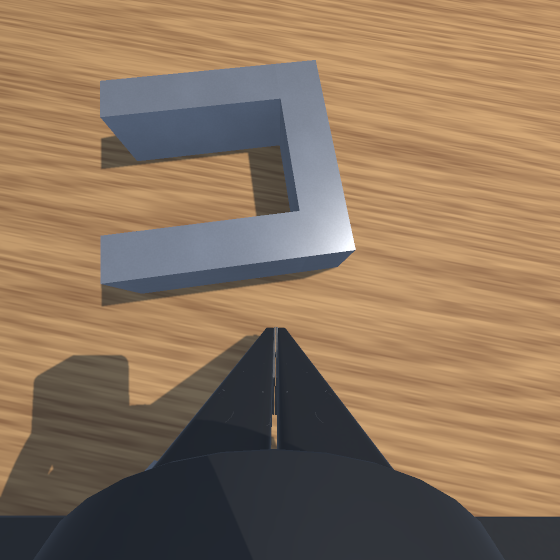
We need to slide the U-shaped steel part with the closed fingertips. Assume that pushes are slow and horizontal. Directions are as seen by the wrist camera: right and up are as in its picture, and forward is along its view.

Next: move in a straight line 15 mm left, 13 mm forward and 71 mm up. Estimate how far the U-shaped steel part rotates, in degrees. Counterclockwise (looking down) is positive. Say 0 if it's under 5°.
0

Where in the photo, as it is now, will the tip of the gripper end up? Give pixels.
(248, 202)

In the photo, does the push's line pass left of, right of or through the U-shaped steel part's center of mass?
Through it
